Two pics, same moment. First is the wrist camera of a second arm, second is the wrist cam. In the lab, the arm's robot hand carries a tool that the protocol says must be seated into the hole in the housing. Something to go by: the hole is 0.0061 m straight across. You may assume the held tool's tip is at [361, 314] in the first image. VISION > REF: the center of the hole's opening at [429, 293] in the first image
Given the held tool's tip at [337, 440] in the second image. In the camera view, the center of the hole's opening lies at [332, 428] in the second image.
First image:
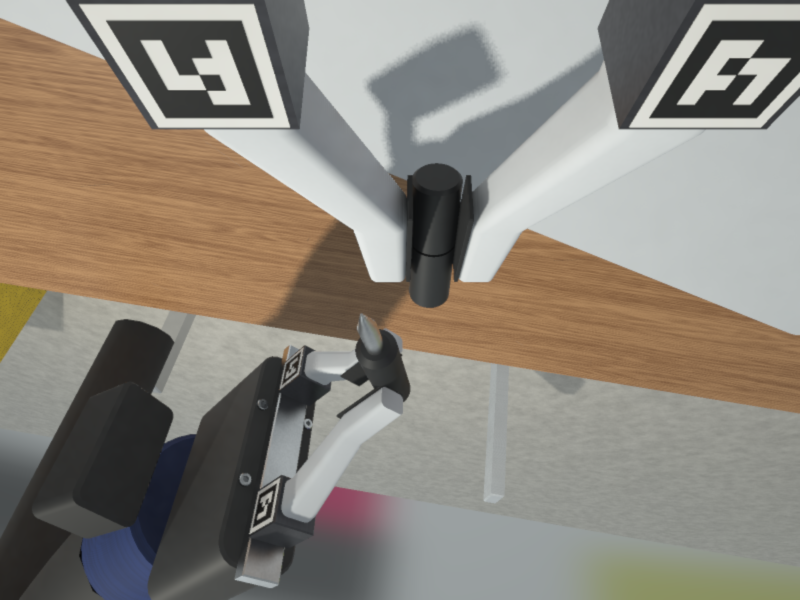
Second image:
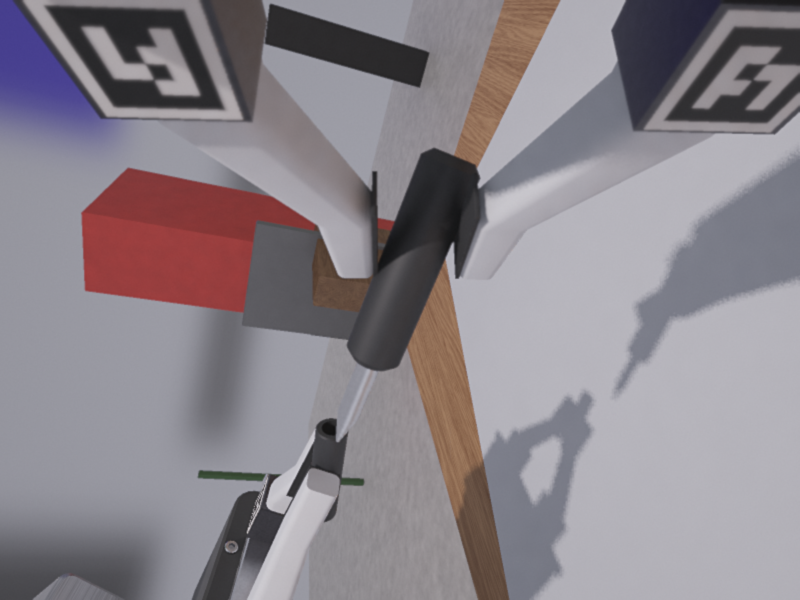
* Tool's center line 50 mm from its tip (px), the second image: [414, 253]
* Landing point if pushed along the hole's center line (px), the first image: [358, 287]
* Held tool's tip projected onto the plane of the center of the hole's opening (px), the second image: [332, 473]
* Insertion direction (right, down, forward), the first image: [0.00, -0.62, -0.78]
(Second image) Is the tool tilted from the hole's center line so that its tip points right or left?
Left
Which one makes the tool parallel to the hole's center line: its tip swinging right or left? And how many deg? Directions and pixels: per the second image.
Right, 12.4°
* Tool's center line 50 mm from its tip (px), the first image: [387, 373]
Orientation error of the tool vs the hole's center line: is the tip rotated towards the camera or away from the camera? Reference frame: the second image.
Towards
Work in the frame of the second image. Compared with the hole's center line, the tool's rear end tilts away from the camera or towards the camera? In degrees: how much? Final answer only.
Away, 6.3°
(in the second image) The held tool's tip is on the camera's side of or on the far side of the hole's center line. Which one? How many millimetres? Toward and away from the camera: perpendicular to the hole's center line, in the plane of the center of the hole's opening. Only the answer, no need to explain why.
Camera's side, 16.6 mm
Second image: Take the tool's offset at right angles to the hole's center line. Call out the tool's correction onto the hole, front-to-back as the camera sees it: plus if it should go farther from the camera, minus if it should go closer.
+16.6 mm
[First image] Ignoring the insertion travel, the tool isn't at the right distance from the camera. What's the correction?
Bring it closer to the camera.
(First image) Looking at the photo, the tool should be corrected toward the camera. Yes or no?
Yes
